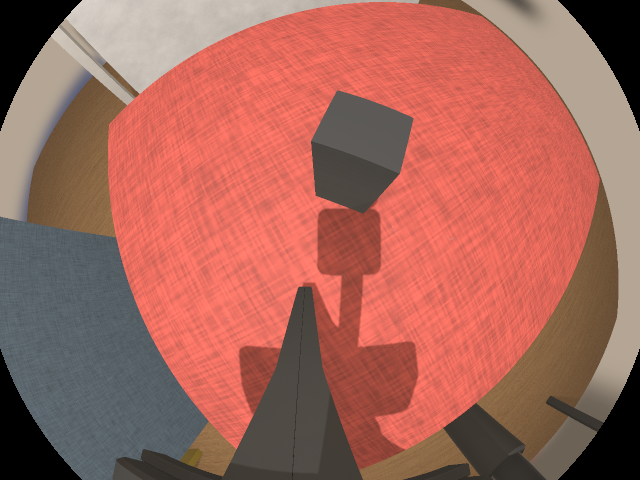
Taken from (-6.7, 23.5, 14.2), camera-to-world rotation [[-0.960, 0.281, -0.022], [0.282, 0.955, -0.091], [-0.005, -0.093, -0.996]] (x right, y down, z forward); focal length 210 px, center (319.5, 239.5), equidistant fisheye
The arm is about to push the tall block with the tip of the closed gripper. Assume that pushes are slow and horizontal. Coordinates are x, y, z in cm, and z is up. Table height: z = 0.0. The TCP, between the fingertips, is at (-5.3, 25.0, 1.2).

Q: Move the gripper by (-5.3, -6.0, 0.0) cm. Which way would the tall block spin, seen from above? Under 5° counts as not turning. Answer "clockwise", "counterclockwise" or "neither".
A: counterclockwise

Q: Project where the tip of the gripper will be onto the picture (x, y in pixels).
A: (357, 177)

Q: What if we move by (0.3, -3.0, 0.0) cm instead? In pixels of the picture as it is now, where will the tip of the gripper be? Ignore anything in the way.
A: (287, 244)

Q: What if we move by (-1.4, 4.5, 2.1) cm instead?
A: (350, 362)
